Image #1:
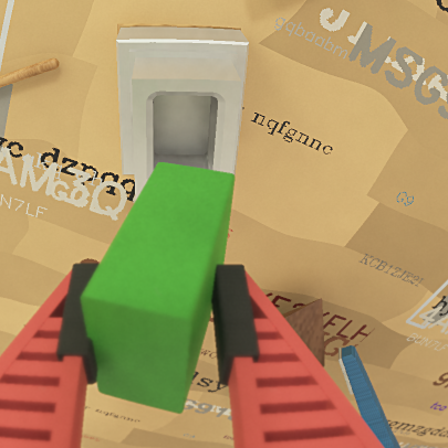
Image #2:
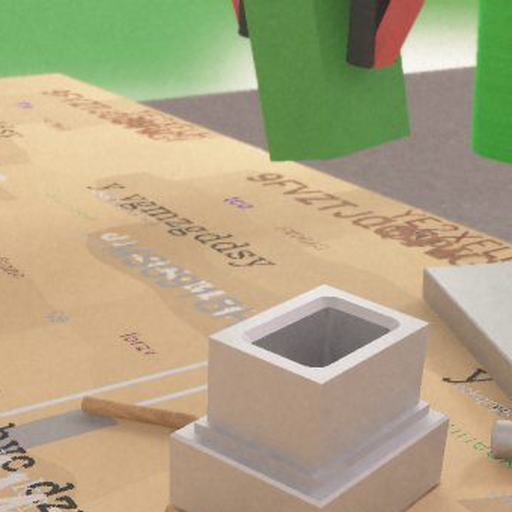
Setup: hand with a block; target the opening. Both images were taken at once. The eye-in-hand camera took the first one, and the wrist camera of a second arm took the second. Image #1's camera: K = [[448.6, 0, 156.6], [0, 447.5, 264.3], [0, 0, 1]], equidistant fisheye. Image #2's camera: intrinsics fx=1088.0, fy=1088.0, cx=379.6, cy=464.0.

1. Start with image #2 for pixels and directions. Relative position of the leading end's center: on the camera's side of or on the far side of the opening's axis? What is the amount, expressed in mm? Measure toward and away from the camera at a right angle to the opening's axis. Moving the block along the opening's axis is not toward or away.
Far side, 1.6 mm

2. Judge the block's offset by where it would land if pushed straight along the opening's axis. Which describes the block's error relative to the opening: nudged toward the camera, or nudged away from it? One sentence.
It's nudged away from the camera.

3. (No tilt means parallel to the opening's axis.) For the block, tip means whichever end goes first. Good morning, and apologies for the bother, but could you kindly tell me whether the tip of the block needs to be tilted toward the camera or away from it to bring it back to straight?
Away

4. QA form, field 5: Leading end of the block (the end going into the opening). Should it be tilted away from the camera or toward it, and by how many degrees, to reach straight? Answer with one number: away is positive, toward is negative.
9°

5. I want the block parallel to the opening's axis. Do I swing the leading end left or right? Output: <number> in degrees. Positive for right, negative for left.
-13

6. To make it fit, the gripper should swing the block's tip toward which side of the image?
Left

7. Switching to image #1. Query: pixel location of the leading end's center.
(192, 220)

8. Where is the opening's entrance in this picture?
(184, 144)

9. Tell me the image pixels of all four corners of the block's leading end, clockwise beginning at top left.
(156, 161), (235, 173), (222, 272), (156, 259)

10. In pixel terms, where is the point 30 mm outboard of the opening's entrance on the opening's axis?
(189, 200)

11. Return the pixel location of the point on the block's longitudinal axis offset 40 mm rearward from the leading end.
(137, 361)

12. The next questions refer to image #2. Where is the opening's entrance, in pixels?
(323, 329)

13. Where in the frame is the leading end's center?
(342, 148)

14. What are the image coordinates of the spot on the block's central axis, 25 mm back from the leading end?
(324, 19)

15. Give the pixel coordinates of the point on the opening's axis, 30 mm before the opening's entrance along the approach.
(333, 201)

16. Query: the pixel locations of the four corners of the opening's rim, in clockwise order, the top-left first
(246, 336), (329, 298), (395, 322), (315, 365)

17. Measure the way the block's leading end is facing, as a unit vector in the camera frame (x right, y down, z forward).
[0.13, 0.91, 0.39]

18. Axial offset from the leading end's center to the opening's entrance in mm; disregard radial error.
40.9 mm

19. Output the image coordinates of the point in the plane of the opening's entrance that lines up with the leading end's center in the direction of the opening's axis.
(327, 327)

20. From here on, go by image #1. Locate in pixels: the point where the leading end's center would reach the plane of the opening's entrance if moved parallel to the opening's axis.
(184, 138)

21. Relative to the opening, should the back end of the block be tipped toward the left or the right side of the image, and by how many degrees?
Toward the right side, 16 degrees
